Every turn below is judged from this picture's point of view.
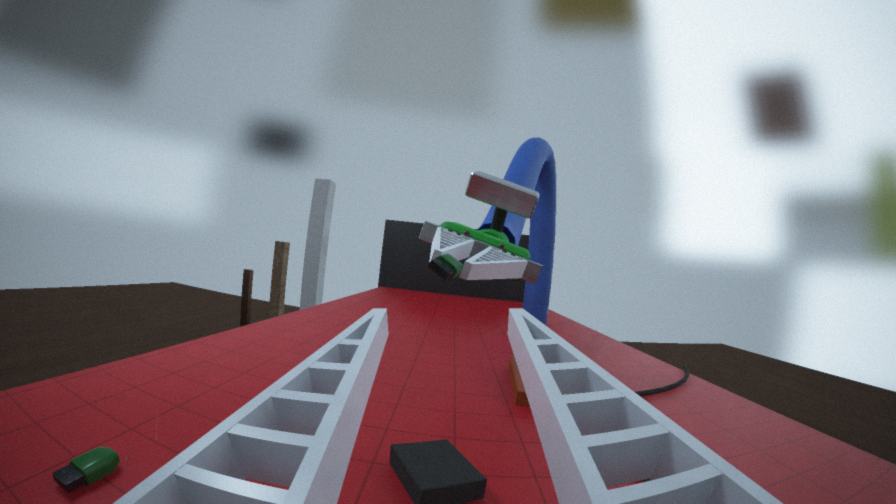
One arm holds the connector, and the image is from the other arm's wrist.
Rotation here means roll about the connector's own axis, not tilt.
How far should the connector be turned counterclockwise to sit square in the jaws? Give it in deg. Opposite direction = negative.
16
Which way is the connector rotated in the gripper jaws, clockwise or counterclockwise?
clockwise
